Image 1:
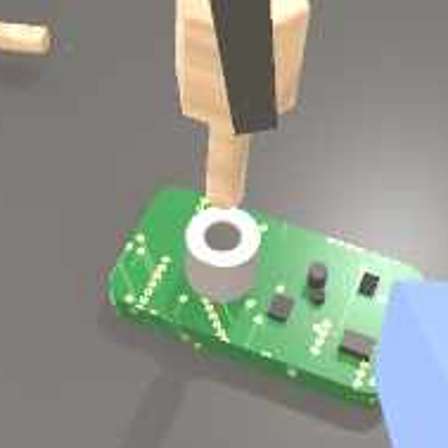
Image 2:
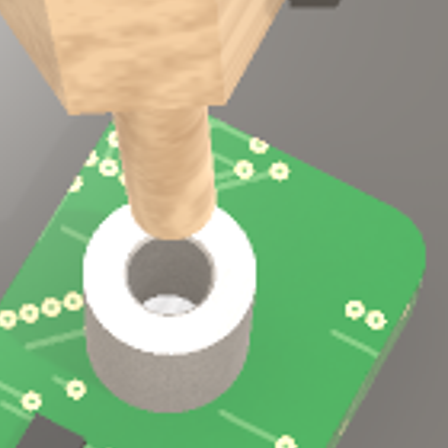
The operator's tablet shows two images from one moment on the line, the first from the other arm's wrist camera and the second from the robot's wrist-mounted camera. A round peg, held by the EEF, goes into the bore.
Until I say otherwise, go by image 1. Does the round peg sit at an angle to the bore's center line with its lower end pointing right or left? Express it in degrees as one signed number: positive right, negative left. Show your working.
Lower end at [223, 196]
20 mm back along its center line: [229, 139]
If it were straight, that would be at [226, 133]
The difference has a component of 3.2 px right
At about 5.13 px/mm, that's 3.2 / 5.13 = 0.6 mm
Its upper end leans asin(0.6 / 20) = 2° that way, so its lower end points left
=> -2
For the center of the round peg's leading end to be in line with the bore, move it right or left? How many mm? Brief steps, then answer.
Lower end at [223, 196], bore at [222, 235]
Gap along the axis ≈ 14.2 mm
Pushed straight in, it lands at [222, 235]
Its miss has a component of 0.4 px left
Scale that way ≈ 4.46 px/mm
Offset = 0.4 / 4.46 = 0.1 mm
=> Right, 0.1 mm
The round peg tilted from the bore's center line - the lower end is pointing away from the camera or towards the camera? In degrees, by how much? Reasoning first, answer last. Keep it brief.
If it were straight, the round peg would be seen about 38° from end-on
It's seen about 34° from end-on
Its upper end leans 38 - 34 = 4° towards the camera, so its lower end points away from the camera
=> Away, 4°
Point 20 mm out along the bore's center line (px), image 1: [225, 179]
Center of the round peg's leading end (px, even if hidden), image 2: [172, 203]
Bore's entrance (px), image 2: [169, 273]
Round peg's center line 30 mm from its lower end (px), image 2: [148, 30]
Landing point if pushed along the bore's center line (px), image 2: [170, 272]
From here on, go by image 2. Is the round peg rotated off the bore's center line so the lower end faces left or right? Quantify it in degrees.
Right, 4°
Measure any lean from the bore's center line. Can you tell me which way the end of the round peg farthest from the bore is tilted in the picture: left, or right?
Left
